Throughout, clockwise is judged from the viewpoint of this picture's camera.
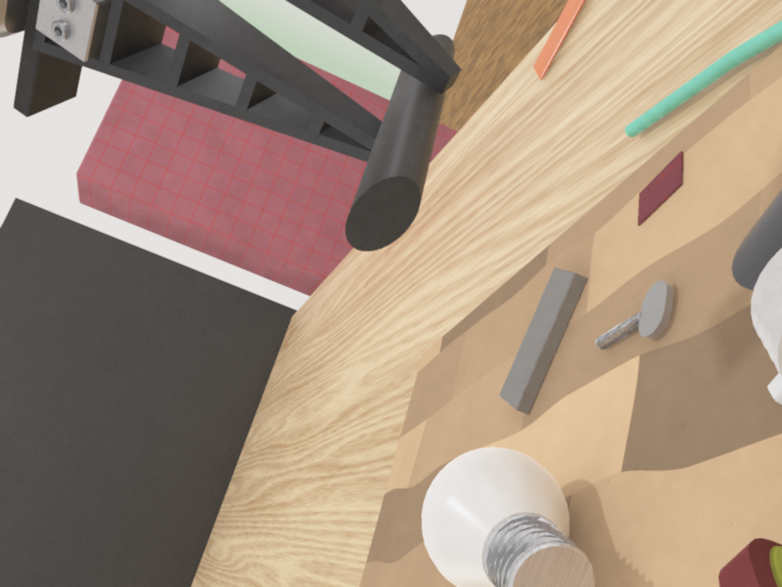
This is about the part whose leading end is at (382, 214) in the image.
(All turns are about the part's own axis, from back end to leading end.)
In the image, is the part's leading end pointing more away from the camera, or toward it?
Toward
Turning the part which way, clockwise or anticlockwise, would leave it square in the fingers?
Anticlockwise
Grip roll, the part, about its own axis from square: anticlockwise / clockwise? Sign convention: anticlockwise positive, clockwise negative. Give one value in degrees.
-13.4
